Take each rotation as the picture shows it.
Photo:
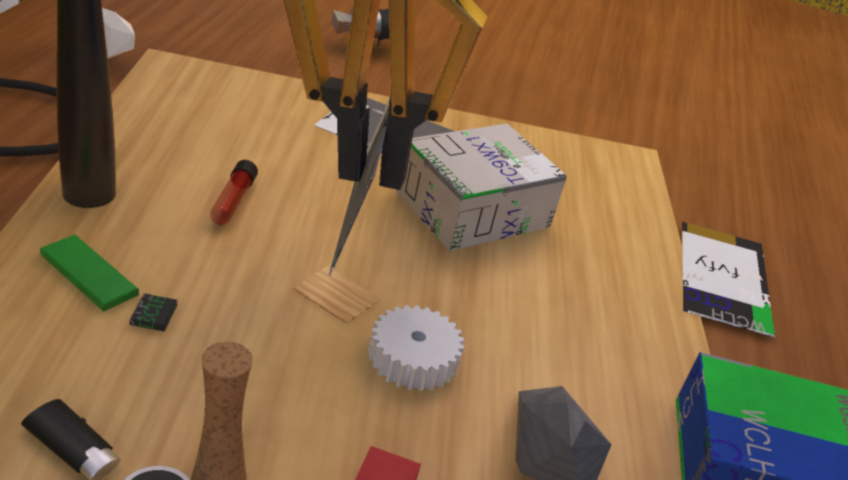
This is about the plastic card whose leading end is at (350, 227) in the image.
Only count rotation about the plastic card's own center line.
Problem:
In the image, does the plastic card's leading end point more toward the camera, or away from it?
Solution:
Toward

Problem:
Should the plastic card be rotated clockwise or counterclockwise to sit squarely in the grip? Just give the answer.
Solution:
Counterclockwise

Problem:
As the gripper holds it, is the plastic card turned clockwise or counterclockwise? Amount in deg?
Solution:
Clockwise, 17°
